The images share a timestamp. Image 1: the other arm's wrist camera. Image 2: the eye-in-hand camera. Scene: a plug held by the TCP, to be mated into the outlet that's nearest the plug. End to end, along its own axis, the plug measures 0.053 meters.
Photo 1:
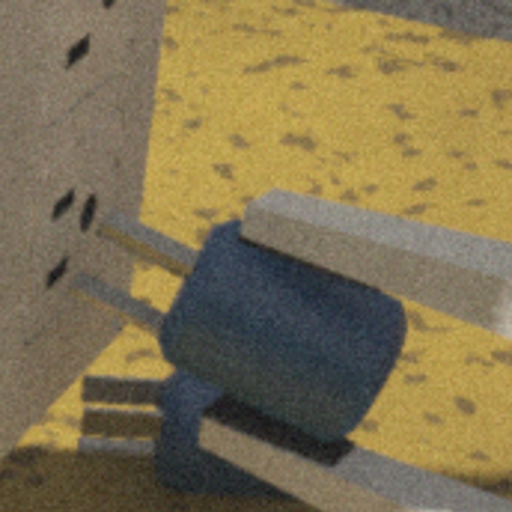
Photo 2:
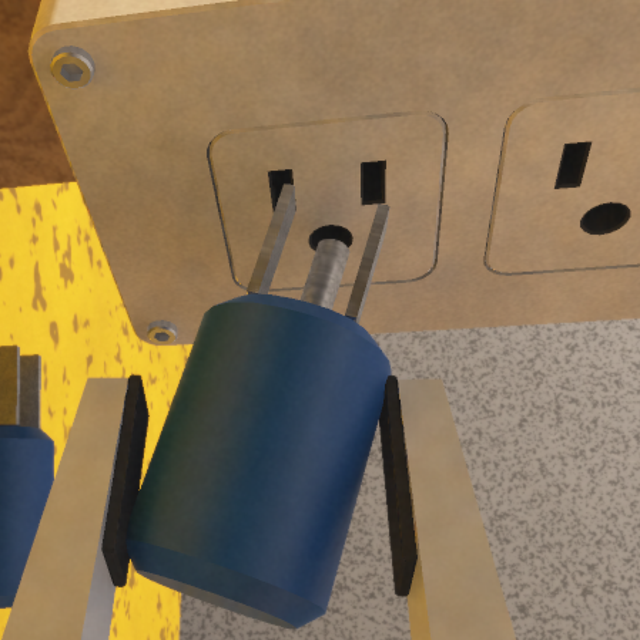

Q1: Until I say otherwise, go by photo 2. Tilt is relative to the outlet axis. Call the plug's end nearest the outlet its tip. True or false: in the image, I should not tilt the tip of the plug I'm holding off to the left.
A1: False
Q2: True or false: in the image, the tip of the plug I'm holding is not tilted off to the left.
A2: True
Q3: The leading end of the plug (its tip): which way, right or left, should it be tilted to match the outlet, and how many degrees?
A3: Left, 18°
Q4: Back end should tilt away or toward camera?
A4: toward
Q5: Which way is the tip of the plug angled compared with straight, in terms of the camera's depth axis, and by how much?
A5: Toward the camera, 12°
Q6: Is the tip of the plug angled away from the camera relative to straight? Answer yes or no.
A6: no
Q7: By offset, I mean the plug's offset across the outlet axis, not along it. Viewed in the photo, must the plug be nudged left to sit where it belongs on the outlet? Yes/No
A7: Yes
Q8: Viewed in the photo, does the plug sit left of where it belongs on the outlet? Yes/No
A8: No
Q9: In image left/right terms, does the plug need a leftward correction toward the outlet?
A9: Yes
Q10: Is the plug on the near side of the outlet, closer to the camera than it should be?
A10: Yes
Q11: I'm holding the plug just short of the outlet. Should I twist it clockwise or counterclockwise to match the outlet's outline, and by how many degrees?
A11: Counterclockwise, 5 degrees.
